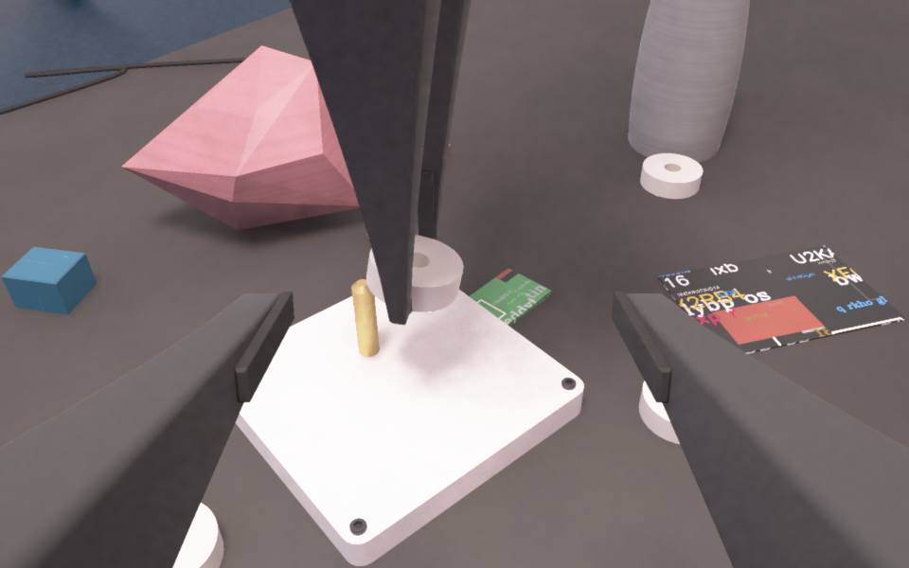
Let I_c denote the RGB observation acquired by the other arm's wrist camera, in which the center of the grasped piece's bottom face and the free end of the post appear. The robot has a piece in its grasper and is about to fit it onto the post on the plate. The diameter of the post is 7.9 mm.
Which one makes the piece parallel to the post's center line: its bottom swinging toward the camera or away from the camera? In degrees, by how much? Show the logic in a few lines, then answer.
Bottom at [412, 284]
10 mm back along its center line: [417, 259]
If it were straight, that would be at [411, 260]
The difference has a component of 0.9 px away from the camera
At about 1.87 px/mm, that's 0.9 / 1.87 = 0.5 mm
Its top leans asin(0.5 / 10) = 3° that way, so its bottom points toward the camera
Final answer: 3 degrees away
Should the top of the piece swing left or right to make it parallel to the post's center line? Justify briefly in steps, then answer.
Bottom at [412, 284]
10 mm back along its center line: [417, 259]
If it were straight, that would be at [411, 260]
The difference has a component of 6.0 px right
At about 3.12 px/mm, that's 6.0 / 3.12 = 1.9 mm
Its top leans asin(1.9 / 10) = 11° that way, so its bottom points left
Final answer: Left
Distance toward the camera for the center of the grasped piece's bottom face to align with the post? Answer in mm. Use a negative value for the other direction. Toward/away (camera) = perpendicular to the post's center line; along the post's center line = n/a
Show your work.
Bottom at [412, 284], post at [362, 282]
Gap along the axis ≈ 9.6 mm
Pushed straight on, it lands at [413, 306]
Its miss has a component of 27.9 px toward the camera
Scale that way ≈ 1.84 px/mm
Offset = 27.9 / 1.84 = 15.2 mm
Final answer: -15.2
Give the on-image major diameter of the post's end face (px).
12
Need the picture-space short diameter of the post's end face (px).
7
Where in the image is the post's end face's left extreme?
[356, 283]
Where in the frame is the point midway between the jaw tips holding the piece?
[416, 279]
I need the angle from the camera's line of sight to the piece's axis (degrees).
56
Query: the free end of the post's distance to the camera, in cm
27.0 cm
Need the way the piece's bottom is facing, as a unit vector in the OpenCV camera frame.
[-0.18, 0.81, 0.56]
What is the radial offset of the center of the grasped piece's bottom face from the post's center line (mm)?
22.6
